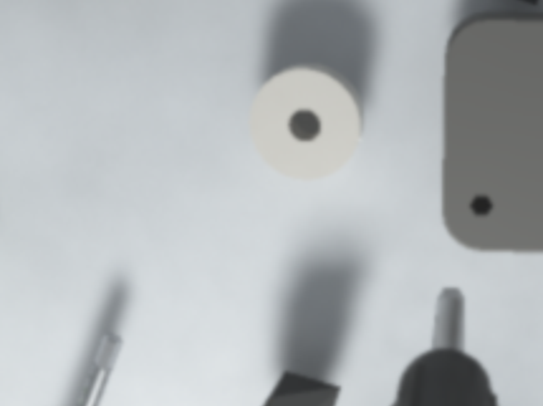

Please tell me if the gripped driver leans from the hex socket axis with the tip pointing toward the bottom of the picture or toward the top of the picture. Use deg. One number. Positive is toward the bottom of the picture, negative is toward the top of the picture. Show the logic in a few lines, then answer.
Tip at (451, 298)
50 mm back along its center line: (446, 371)
If it were straight, that would be at (445, 390)
The difference has a component of 18.7 px toward the top of the picture
At about 5.36 px/mm, that's 18.7 / 5.36 = 3.5 mm
Its rear end leans asin(3.5 / 50) = 4° that way, so its tip points toward the bottom of the picture
So: 4
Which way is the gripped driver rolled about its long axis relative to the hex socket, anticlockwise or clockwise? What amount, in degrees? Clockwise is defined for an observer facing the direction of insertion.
Unclear from this view: probably between 16° clockwise and 12° anticlockwise. I'd look again from closer, or from another side.
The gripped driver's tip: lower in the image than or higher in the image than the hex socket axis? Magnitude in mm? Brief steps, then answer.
Tip at (451, 298), hex socket at (481, 205)
Gap along the axis ≈ 85.6 mm
Pushed straight in, it lands at (457, 202)
Its miss has a component of 3.2 px toward the top of the picture
Scale that way ≈ 3.44 px/mm
Offset = 3.2 / 3.44 = 0.9 mm
So: Higher, 0.9 mm
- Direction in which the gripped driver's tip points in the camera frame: [0.01, -0.26, 0.97]
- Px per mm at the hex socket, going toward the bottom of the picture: 3.4
